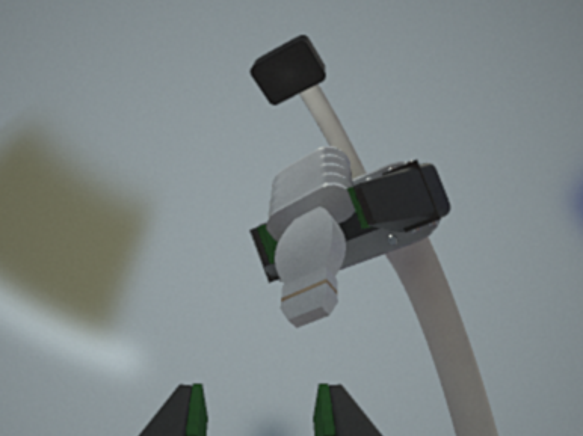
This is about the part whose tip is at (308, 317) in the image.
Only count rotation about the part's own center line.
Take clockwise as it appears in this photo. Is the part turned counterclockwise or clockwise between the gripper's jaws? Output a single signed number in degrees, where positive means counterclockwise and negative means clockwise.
5
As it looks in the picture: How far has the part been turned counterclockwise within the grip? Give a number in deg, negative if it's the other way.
5
